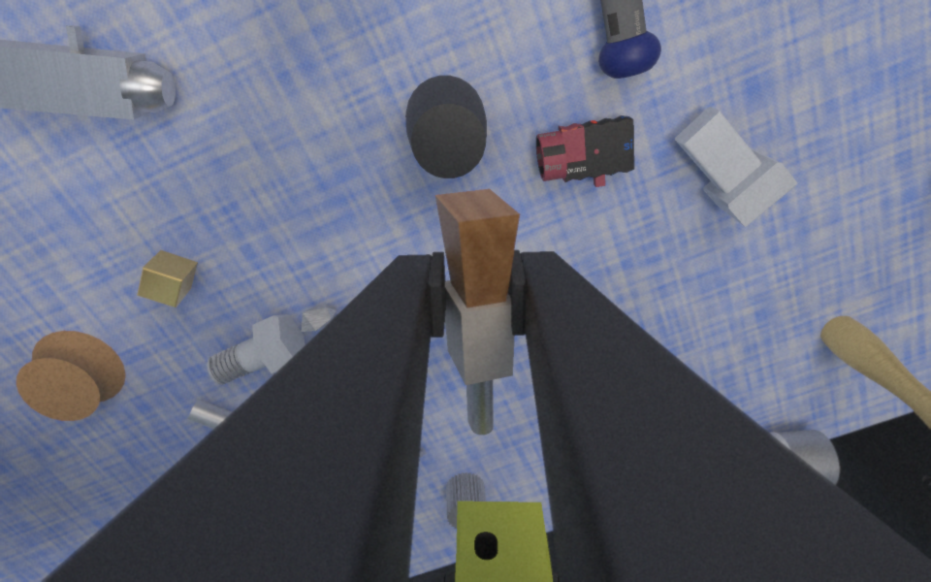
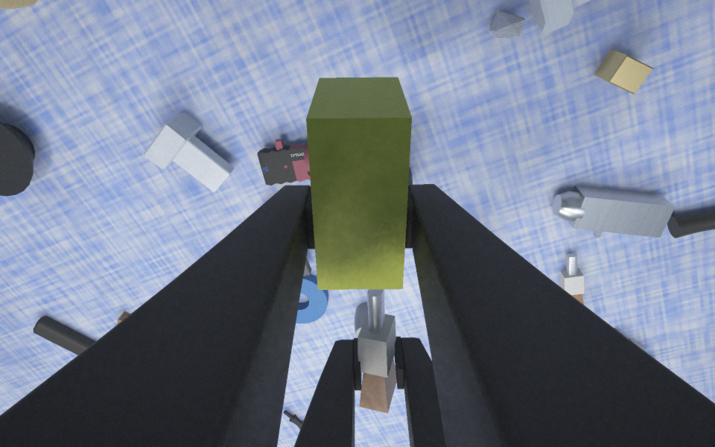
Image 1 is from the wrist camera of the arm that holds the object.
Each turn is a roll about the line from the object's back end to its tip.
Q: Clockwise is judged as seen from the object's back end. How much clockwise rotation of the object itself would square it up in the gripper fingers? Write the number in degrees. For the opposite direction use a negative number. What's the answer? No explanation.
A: 17
